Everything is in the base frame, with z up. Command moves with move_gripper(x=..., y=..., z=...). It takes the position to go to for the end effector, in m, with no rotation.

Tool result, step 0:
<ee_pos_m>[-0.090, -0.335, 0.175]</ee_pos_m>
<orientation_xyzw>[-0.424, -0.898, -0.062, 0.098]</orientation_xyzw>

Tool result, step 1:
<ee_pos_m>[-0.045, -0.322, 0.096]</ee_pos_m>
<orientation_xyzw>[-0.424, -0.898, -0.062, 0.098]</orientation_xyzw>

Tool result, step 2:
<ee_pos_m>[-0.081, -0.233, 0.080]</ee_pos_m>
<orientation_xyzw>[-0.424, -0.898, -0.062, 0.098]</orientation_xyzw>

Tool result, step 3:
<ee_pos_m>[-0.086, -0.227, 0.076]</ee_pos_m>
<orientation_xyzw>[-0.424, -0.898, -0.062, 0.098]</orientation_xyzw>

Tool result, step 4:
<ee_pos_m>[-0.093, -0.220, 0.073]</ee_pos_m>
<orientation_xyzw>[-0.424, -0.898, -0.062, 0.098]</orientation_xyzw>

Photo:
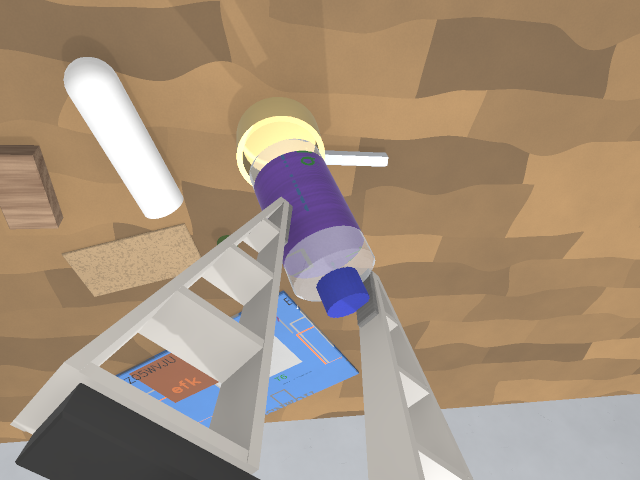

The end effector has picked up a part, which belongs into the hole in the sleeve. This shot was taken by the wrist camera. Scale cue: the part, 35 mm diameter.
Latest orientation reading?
[-0.424, -0.898, -0.062, 0.098]

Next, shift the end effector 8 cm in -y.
move_gripper(x=-0.093, y=-0.300, z=0.073)

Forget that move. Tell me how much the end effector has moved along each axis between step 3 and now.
[-0.007, 0.007, -0.003]

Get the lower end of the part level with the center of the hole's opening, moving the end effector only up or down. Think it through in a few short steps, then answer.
Now at [-0.093, -0.220, 0.073]
Move by [0.000, 0.000, -0.006]
x: -0.093 + 0.000 = -0.093
y: -0.220 + 0.000 = -0.220
z: 0.073 - 0.006 = 0.067
Answer: move_gripper(x=-0.093, y=-0.220, z=0.067)
